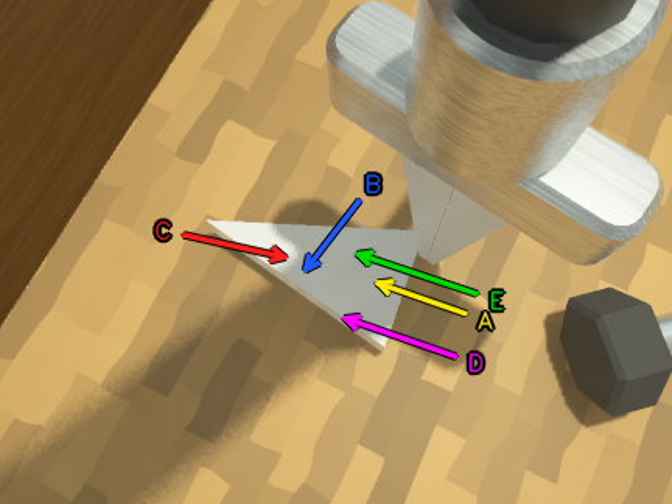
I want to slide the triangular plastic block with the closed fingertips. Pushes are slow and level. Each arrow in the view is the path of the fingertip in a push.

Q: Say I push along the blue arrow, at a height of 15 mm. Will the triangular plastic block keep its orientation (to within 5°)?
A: No.
